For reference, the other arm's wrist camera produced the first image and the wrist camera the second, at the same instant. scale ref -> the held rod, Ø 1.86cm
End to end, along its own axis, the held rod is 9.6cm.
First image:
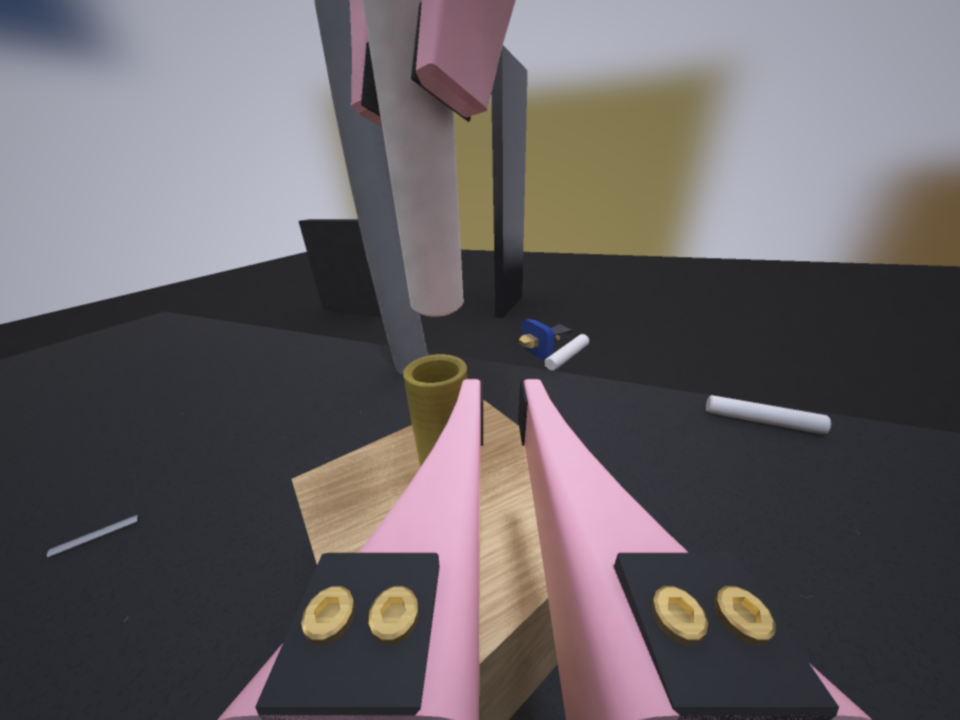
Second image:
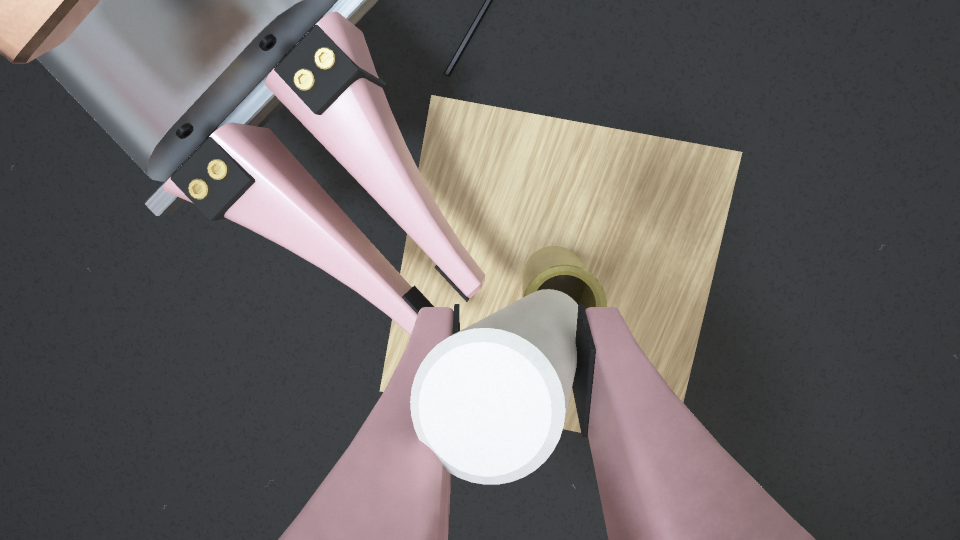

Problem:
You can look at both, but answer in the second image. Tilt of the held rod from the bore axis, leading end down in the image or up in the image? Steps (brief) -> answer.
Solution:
Leading end at (548, 324)
50 mm back along its center line: (527, 351)
If it were straight, that would be at (558, 377)
The difference has a component of 23.9 px up in the image
At about 5.27 px/mm, that's 23.9 / 5.27 = 4.5 mm
Its back end leans asin(4.5 / 50) = 5° that way, so its leading end points down in the image
=> Down

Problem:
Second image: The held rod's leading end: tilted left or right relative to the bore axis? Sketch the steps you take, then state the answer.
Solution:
Leading end at (548, 324)
50 mm back along its center line: (527, 351)
If it were straight, that would be at (558, 377)
The difference has a component of 30.9 px left
At about 5.42 px/mm, that's 30.9 / 5.42 = 5.7 mm
Its back end leans asin(5.7 / 50) = 7° that way, so its leading end points right
=> Right
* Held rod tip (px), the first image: (437, 305)
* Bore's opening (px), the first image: (435, 368)
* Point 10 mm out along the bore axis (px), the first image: (432, 346)
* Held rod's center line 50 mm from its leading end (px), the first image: (419, 136)
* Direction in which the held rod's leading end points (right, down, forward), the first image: [0.01, 0.80, 0.60]
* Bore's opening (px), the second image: (564, 306)
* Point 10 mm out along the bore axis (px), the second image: (566, 312)
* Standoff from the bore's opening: 28.0 mm
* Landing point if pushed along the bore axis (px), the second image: (545, 306)
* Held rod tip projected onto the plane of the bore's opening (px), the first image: (444, 373)

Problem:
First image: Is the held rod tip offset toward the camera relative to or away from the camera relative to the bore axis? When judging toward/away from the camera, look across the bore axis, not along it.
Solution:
Toward

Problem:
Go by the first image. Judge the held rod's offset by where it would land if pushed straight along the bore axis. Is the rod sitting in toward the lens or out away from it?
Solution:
in

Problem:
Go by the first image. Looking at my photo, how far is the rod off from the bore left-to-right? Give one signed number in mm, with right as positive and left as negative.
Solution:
+3.5 mm

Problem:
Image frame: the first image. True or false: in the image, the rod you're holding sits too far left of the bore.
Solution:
False
